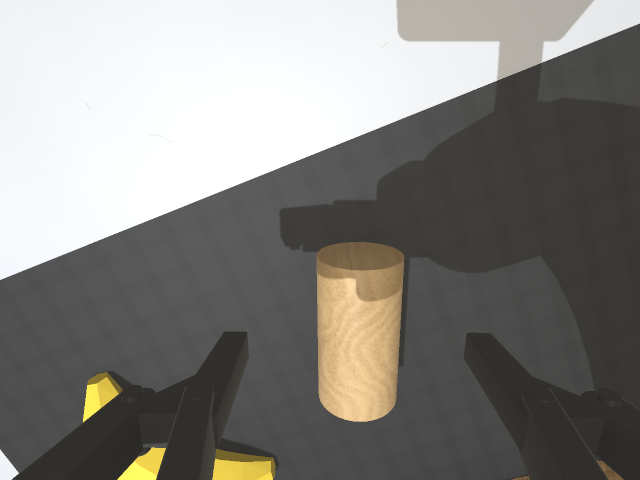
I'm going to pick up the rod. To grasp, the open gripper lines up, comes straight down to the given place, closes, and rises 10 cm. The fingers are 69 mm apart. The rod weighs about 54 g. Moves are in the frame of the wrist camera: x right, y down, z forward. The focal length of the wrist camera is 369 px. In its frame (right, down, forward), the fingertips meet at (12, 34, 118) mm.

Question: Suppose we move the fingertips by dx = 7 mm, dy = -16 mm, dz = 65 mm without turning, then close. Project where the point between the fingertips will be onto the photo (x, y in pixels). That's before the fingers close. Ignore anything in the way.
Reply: (356, 274)

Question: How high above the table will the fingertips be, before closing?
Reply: 8 mm

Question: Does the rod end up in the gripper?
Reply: Yes
